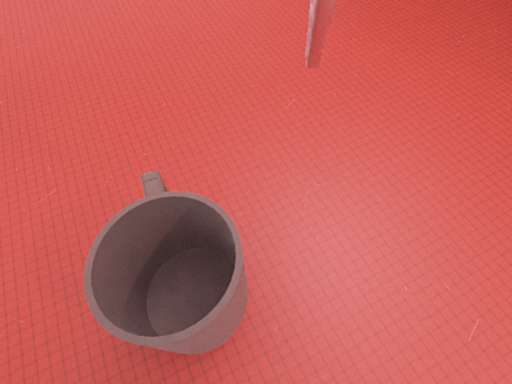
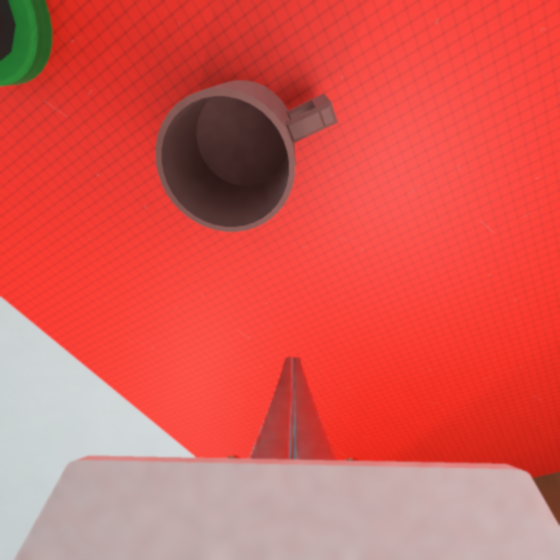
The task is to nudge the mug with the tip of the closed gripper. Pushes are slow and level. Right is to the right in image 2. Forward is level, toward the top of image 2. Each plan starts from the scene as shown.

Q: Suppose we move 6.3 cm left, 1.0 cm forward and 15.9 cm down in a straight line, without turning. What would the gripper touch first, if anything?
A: The mug

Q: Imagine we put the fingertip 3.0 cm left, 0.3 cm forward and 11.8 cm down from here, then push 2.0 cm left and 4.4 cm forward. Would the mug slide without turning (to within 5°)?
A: No.

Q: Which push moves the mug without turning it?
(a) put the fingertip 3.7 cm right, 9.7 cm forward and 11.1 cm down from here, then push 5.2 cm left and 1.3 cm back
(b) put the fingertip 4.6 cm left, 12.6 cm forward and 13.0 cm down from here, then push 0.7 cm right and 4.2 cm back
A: (b)

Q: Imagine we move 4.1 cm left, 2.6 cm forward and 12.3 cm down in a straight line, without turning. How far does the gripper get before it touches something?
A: About 10.9 cm
